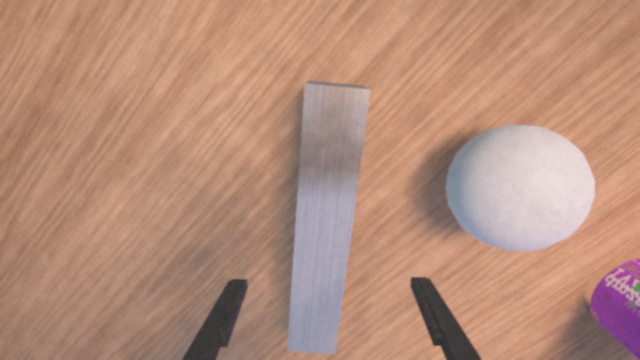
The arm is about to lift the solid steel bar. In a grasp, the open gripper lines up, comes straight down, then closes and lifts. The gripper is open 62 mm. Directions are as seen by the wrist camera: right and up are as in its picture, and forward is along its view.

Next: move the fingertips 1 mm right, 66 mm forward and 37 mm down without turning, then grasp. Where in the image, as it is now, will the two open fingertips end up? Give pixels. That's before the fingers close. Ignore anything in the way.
(274, 309) and (379, 308)

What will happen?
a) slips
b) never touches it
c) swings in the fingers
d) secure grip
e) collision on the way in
c

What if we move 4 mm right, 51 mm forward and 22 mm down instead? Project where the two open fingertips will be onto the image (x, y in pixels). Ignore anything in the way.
(277, 292) and (391, 291)

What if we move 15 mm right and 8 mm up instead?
(285, 263) and (448, 261)
